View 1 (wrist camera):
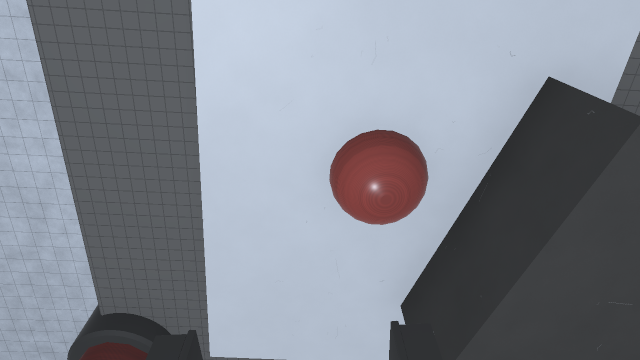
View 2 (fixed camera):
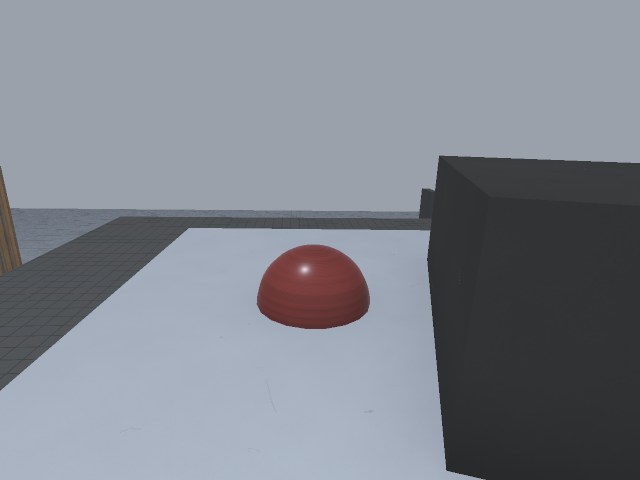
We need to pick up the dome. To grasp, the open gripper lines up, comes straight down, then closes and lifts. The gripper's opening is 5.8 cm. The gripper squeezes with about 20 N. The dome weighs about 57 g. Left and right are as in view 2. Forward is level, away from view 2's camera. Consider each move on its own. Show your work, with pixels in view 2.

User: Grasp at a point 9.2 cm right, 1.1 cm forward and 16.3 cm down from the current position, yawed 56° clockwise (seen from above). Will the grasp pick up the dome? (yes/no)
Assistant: Open fingertips: (334, 248) and (397, 268)
Their height above the table: 1.8 cm
Way in: clear.
Between the pads: nothing. They close 1.0 cm to the side of it.
Answer: no

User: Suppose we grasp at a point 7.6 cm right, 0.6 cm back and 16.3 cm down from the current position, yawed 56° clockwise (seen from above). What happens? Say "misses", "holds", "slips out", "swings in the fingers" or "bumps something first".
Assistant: Open fingertips: (313, 254) and (377, 277)
Their height above the table: 1.8 cm
Way in: clear.
The fingers overlap it by 1.4 cm from their tips.
They meet a corner or a slope.
That's too steep for friction to hold.
Answer: slips out
